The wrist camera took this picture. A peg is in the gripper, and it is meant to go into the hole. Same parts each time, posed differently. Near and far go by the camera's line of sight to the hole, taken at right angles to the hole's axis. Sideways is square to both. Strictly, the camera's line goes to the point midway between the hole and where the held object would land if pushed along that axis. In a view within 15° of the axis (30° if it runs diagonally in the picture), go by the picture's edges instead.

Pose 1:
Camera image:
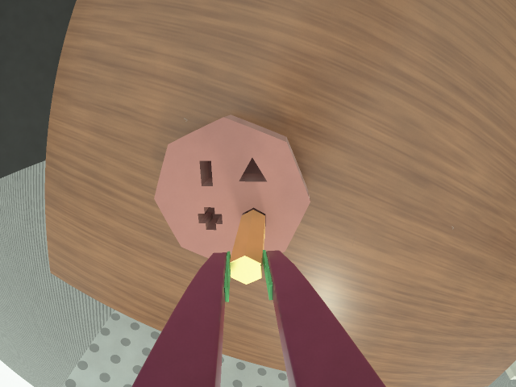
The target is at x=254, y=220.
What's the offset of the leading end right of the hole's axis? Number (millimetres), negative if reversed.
0.0
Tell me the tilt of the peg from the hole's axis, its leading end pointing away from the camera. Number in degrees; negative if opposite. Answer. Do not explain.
0.0
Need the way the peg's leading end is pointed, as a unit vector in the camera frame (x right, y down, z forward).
[0.06, -0.35, 0.94]

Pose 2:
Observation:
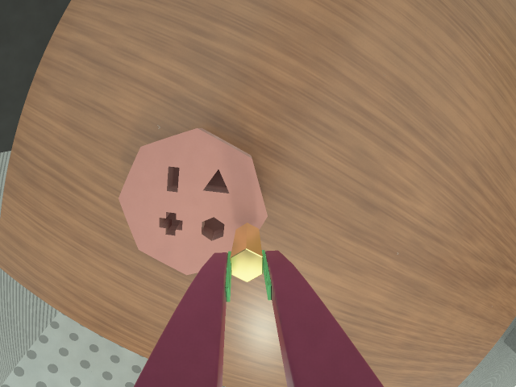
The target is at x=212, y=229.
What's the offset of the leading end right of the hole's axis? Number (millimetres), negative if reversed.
25.6
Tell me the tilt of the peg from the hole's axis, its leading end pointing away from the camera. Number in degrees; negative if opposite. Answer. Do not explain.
6.2
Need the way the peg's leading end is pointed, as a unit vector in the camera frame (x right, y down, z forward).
[-0.03, -0.12, 0.99]

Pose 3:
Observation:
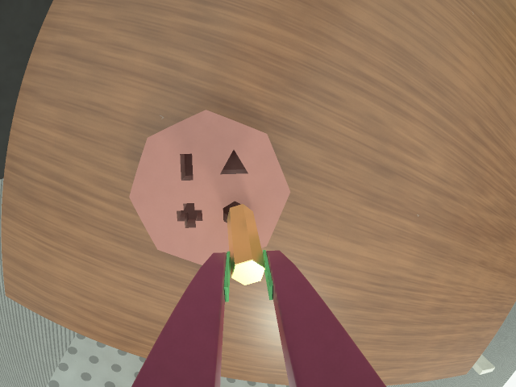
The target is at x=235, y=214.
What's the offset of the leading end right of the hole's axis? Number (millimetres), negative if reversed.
3.1
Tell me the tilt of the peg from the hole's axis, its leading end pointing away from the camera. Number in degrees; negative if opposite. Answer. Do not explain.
-13.7
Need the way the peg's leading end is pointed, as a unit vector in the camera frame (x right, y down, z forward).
[-0.13, -0.45, 0.88]

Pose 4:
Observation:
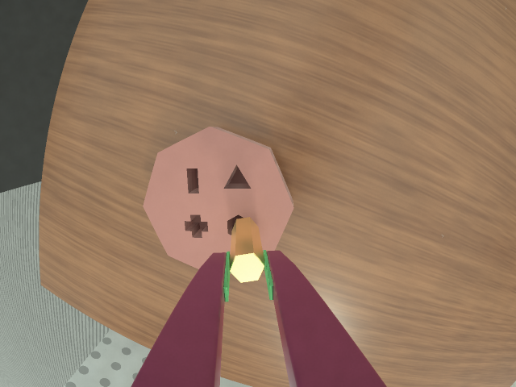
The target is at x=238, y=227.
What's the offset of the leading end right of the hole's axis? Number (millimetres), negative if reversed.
4.4
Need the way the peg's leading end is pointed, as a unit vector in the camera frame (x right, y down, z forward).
[-0.06, -0.23, 0.97]

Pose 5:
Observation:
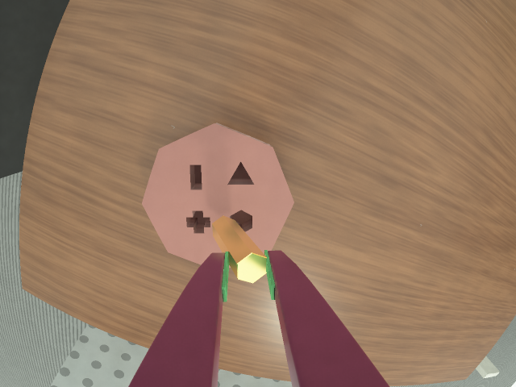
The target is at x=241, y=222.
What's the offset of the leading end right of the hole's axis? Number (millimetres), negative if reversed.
-12.2
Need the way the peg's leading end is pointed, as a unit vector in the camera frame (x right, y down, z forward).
[-0.36, -0.25, 0.90]

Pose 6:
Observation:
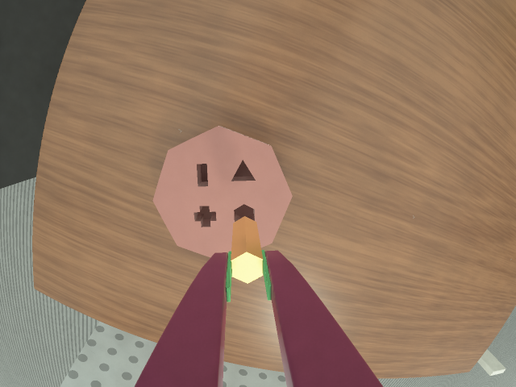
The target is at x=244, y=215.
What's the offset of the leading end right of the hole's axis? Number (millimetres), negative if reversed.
0.0
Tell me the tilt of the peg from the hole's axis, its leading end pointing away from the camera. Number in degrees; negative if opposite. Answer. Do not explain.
0.0
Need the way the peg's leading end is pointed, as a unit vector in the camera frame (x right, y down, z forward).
[-0.06, -0.23, 0.97]

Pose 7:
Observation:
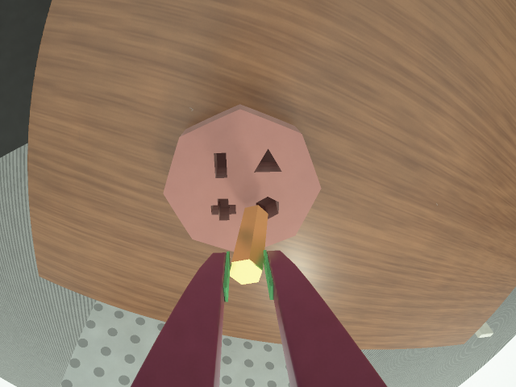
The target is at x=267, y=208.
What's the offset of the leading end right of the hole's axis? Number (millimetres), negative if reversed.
-9.6
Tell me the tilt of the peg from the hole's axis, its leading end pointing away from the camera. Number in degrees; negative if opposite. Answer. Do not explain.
1.3
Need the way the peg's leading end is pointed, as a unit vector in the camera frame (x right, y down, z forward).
[0.08, -0.44, 0.90]

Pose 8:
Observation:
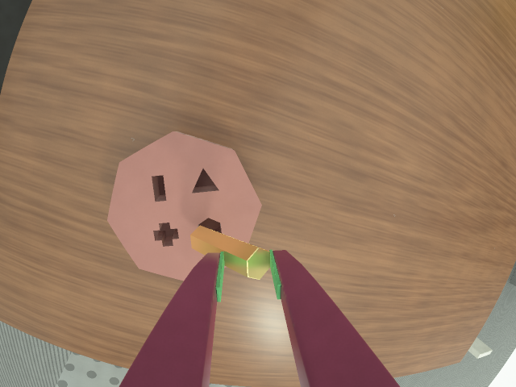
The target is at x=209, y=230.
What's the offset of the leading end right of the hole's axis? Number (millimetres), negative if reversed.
-6.2
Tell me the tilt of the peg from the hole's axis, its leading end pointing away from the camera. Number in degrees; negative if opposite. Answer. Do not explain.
5.2
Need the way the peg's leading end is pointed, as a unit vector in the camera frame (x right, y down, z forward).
[-0.68, -0.11, 0.73]
